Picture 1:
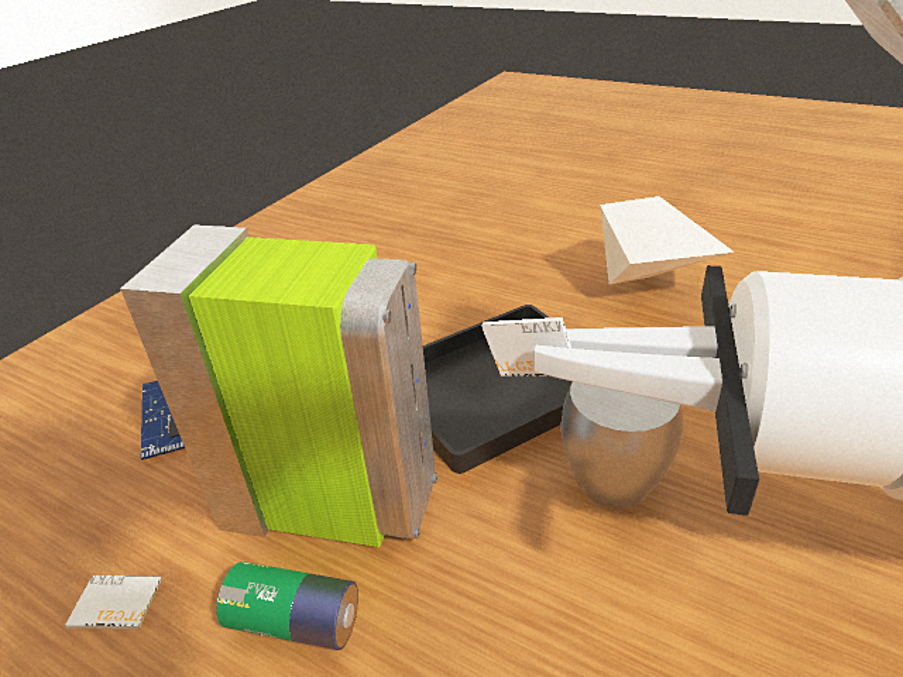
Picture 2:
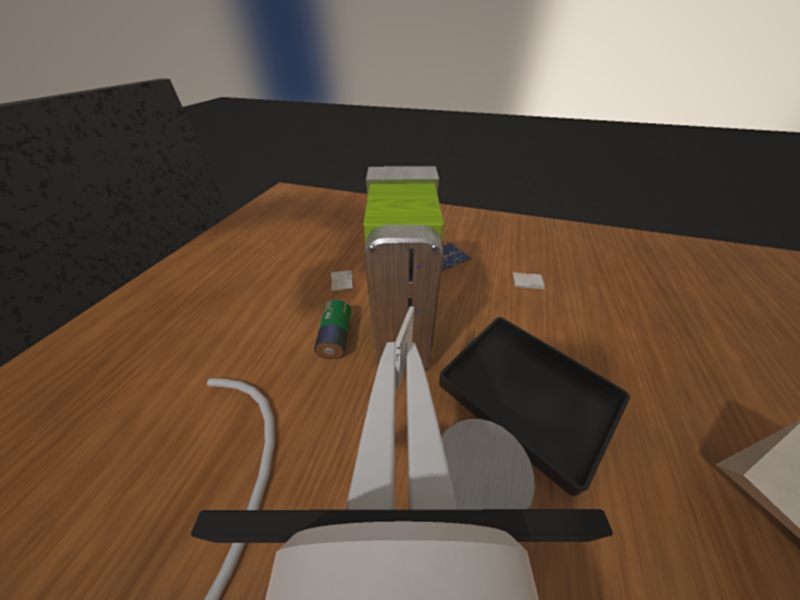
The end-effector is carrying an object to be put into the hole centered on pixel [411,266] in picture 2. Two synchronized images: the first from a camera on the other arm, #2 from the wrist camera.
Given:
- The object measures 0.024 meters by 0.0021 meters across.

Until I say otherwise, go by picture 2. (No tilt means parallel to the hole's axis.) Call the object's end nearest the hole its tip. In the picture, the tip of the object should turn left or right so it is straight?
left
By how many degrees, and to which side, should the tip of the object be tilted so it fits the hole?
11° to the left
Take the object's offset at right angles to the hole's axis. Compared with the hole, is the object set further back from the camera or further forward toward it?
Further back
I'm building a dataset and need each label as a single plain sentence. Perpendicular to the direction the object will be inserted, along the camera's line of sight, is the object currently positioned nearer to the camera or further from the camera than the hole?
It is positioned further from the camera.
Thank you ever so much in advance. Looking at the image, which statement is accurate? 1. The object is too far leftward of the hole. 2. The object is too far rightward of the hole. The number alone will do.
1
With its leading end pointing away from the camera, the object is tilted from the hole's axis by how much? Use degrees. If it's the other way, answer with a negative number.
19
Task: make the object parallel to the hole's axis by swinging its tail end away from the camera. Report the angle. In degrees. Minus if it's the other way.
19
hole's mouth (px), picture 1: [405, 312]
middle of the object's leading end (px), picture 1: [492, 349]
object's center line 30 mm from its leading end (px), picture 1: [565, 347]
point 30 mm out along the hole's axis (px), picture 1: [482, 318]
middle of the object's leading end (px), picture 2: [410, 326]
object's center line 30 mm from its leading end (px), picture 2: [398, 363]
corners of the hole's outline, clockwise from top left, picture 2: [409, 248], [414, 248], [412, 282], [408, 282]
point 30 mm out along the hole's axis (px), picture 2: [413, 304]
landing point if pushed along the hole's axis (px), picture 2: [409, 284]
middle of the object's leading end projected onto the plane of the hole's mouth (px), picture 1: [408, 342]
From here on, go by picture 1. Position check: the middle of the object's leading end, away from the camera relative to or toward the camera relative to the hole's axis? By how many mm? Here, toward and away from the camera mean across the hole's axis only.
away, 7.2 mm
